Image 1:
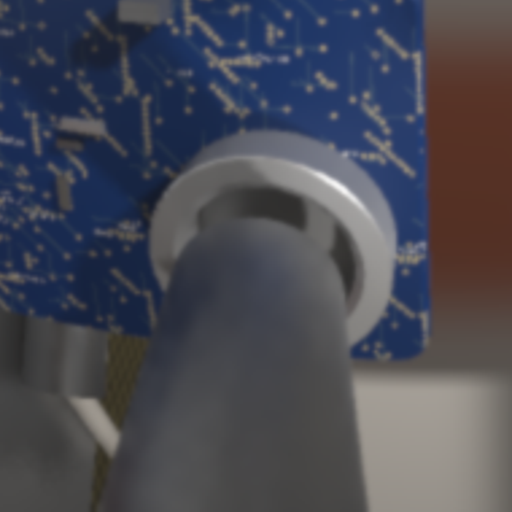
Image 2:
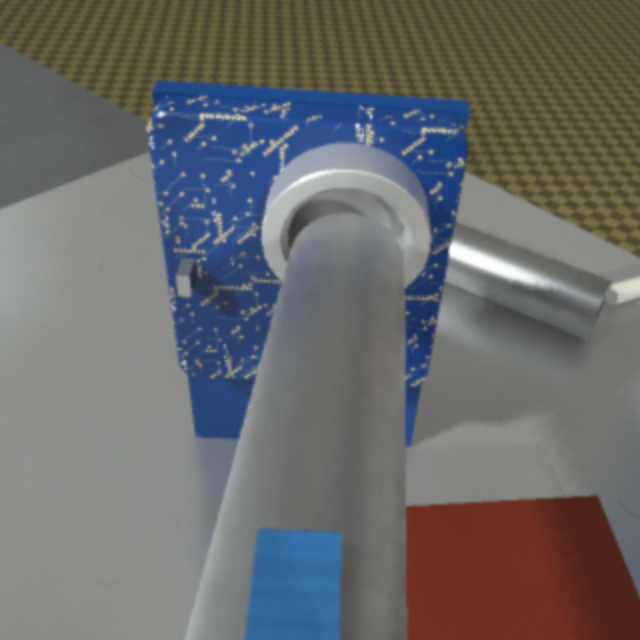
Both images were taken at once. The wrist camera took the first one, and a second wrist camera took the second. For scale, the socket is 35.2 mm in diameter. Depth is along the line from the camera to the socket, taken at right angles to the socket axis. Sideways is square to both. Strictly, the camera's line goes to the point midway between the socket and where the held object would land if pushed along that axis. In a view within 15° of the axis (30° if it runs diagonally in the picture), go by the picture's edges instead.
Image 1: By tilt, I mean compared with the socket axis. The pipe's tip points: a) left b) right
a

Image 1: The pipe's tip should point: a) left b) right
b

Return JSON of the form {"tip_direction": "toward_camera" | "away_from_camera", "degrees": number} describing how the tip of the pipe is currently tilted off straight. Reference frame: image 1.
{"tip_direction": "away_from_camera", "degrees": 6}
